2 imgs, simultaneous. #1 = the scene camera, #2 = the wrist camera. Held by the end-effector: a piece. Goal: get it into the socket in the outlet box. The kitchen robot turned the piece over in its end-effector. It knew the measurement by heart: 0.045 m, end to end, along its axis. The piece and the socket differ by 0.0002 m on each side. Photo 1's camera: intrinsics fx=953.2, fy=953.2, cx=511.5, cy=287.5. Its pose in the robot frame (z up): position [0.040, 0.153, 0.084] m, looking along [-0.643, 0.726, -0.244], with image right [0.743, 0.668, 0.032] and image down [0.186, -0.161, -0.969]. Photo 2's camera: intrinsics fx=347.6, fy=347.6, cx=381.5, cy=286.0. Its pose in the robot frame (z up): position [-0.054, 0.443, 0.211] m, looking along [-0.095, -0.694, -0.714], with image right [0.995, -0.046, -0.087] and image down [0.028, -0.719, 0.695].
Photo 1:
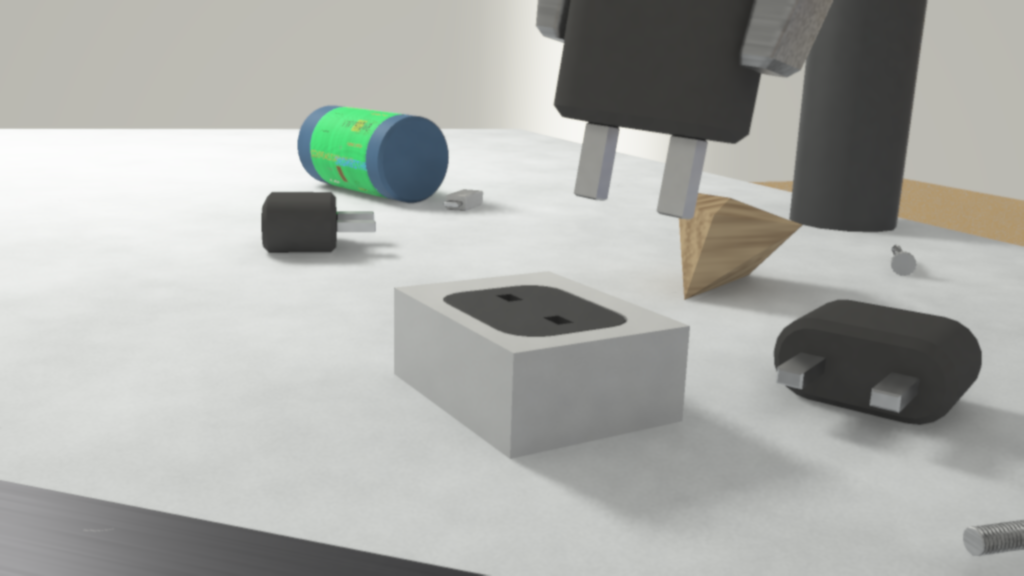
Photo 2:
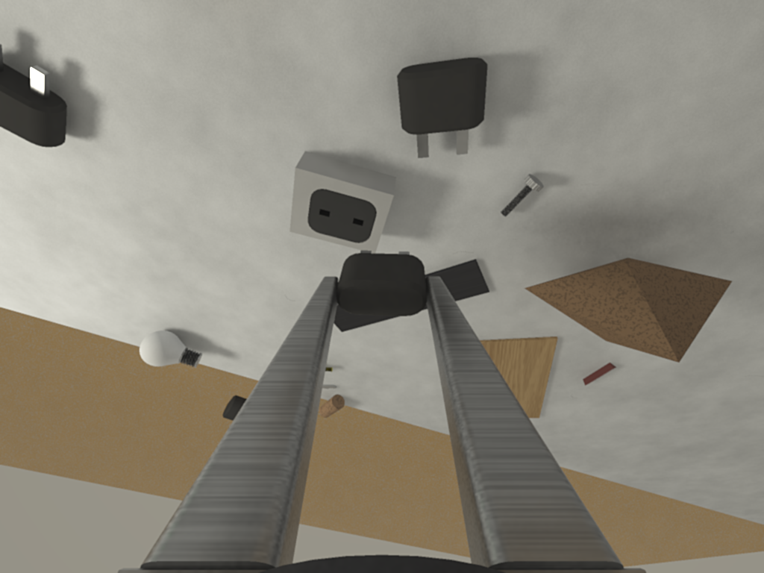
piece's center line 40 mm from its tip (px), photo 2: [381, 294]
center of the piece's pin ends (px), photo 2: [385, 253]
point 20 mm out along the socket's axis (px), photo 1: [535, 226]
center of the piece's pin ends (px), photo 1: [630, 207]
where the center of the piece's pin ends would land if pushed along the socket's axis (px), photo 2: [388, 225]
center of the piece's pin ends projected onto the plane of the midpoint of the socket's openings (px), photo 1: [622, 340]
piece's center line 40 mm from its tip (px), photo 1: [666, 11]

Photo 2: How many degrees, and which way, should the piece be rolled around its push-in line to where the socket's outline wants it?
15° clockwise.

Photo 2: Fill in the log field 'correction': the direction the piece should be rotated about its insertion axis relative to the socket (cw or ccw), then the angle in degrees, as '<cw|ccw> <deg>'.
cw 15
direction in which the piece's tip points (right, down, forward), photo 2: [0.05, -0.58, 0.81]
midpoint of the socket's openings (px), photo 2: [341, 217]

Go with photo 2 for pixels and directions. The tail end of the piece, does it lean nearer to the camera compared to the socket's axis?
yes
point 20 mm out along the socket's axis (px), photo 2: [335, 235]

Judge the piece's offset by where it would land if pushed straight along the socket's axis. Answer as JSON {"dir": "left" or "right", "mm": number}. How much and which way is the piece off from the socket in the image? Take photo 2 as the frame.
{"dir": "right", "mm": 30.5}
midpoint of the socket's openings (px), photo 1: [532, 308]
